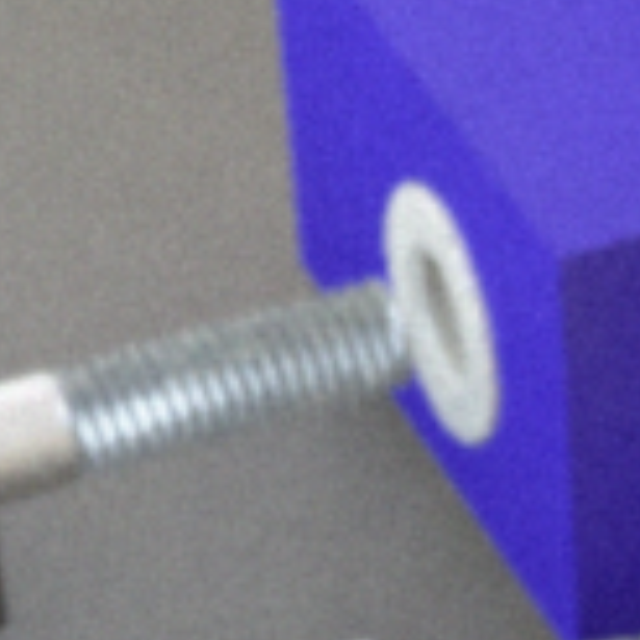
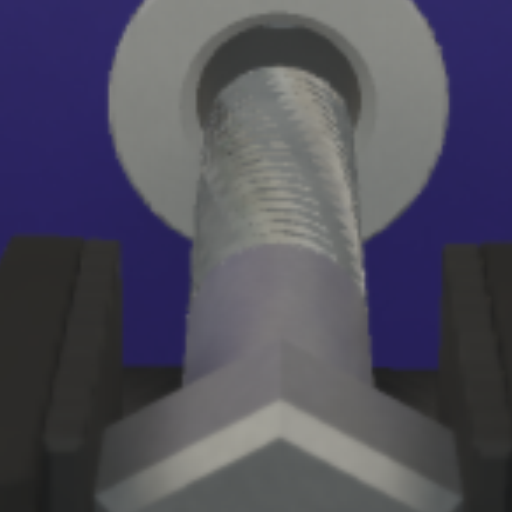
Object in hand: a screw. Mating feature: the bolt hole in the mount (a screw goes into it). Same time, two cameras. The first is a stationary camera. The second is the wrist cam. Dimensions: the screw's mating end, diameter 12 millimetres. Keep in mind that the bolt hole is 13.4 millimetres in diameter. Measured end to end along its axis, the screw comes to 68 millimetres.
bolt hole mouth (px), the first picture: (435, 316)
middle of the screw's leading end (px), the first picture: (393, 332)
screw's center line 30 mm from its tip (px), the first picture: (111, 413)
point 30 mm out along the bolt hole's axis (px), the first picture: (155, 394)
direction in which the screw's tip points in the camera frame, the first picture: [0.88, -0.25, 0.40]
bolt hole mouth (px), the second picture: (278, 107)
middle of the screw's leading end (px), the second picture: (277, 134)
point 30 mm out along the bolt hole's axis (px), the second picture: (275, 256)
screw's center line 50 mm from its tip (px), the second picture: (277, 434)
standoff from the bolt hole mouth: 5 mm
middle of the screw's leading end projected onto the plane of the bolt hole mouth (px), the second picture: (278, 113)
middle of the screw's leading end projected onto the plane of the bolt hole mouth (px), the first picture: (436, 320)

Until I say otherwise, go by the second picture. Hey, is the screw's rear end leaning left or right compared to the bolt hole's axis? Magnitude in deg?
right, 0.4°

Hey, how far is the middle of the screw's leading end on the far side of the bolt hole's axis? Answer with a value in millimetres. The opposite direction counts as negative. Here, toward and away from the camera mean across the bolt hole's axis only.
+1
